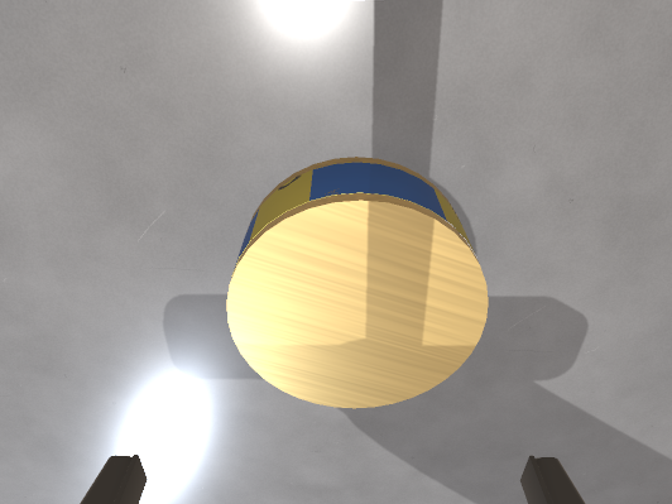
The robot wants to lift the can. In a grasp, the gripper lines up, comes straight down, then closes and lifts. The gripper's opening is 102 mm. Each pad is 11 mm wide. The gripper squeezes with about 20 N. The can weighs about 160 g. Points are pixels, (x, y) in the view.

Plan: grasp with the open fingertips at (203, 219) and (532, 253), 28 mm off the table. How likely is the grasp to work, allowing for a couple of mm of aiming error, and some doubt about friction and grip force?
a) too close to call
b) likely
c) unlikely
a
